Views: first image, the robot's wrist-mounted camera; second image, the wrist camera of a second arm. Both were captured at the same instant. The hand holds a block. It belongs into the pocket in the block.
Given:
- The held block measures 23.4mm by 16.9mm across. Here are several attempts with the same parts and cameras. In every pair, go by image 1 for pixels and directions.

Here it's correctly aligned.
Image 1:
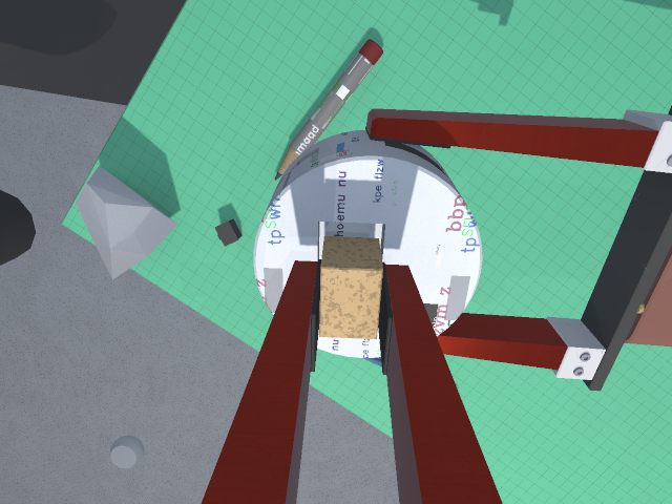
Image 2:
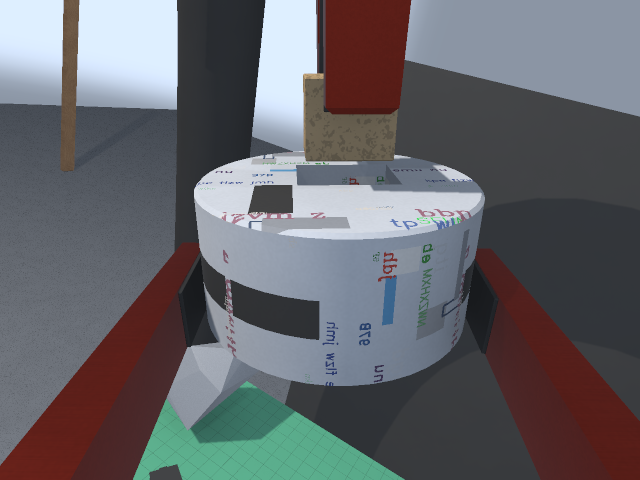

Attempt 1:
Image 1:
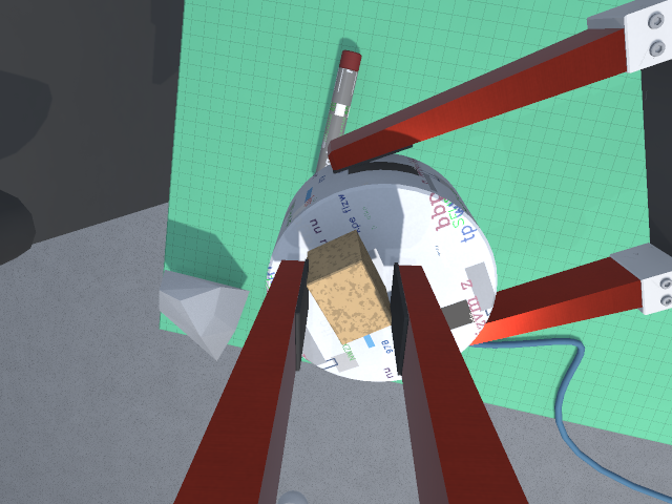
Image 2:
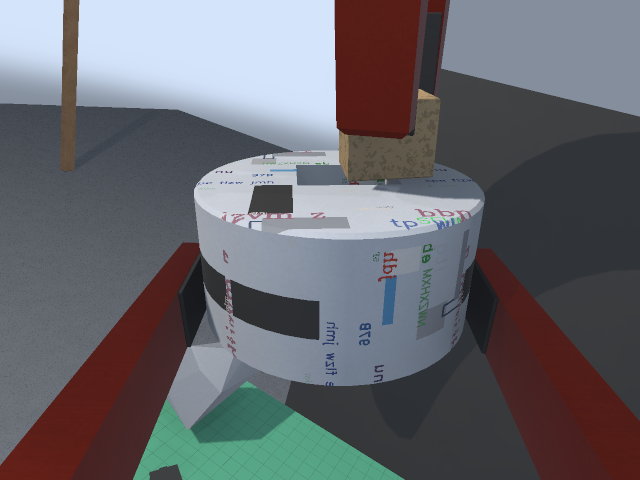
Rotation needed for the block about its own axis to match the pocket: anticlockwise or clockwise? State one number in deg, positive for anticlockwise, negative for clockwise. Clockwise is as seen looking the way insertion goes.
-2
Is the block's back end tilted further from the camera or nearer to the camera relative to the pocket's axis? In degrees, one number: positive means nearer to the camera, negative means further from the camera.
-1
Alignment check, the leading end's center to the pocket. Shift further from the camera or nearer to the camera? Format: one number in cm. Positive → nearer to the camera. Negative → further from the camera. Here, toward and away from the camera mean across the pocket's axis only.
-1.01
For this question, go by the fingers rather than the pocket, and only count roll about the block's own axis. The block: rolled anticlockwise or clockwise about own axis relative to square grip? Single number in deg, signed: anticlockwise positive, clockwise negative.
28
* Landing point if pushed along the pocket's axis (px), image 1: (347, 267)

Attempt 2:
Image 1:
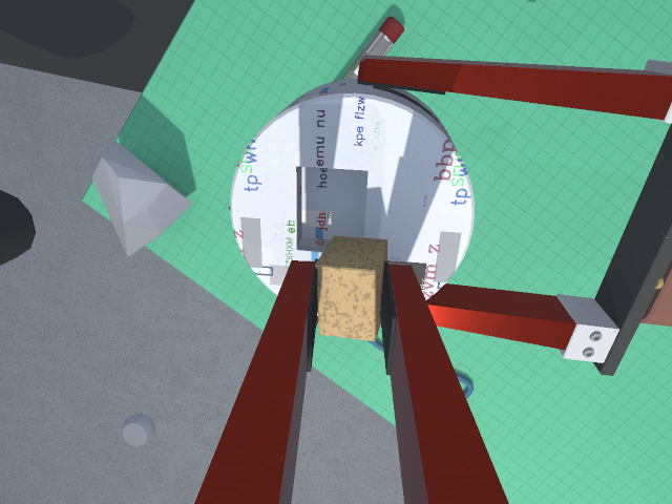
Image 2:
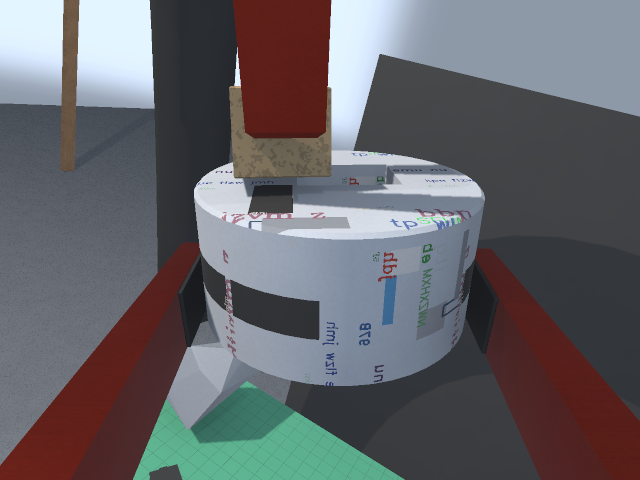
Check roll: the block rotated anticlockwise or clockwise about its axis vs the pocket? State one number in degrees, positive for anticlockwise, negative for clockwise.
4
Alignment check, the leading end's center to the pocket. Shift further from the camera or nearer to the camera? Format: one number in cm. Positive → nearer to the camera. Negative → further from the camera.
1.65
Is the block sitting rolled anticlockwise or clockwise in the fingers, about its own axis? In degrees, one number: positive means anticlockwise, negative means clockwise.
4
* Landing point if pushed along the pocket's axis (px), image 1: (361, 266)

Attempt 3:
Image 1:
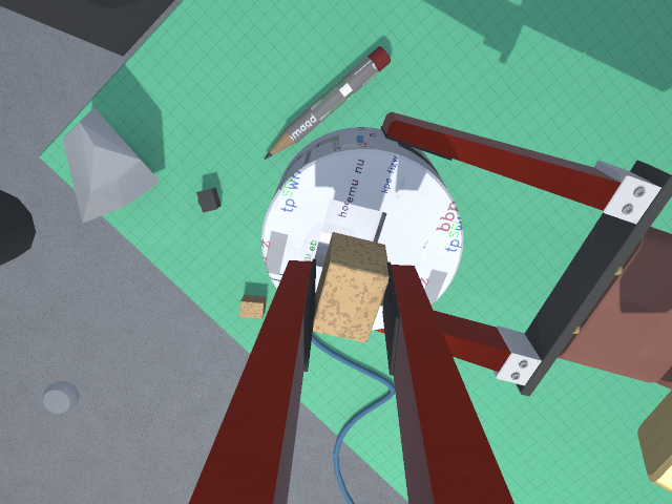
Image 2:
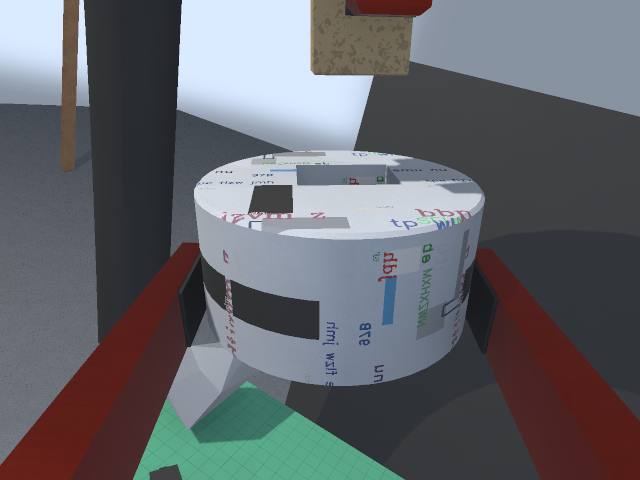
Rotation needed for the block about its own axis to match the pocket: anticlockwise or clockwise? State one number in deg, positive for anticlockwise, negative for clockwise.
0
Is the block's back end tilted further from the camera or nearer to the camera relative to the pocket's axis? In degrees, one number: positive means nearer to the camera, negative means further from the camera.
0
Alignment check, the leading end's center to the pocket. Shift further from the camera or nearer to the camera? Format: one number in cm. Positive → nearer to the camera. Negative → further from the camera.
-0.21
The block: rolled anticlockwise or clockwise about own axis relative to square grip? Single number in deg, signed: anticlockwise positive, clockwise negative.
-12
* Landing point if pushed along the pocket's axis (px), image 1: (349, 234)
